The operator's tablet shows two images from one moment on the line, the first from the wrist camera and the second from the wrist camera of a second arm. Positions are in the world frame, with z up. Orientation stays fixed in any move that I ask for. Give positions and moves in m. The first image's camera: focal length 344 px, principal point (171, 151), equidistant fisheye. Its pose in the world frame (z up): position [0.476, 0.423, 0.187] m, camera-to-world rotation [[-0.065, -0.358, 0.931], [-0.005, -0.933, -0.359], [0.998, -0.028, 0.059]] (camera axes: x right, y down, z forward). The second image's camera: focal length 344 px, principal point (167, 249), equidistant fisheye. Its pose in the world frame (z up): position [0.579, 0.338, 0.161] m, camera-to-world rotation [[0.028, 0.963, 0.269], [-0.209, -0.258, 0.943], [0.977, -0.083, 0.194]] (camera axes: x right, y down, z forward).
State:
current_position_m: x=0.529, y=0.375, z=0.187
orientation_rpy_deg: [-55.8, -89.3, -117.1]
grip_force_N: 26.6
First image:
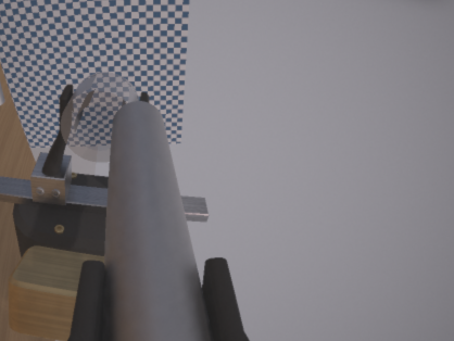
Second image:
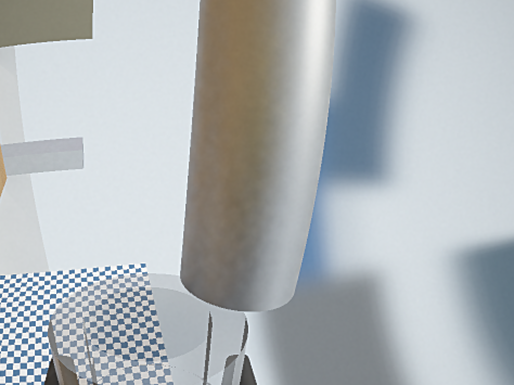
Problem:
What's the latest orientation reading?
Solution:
[-55.8, -89.3, -117.1]
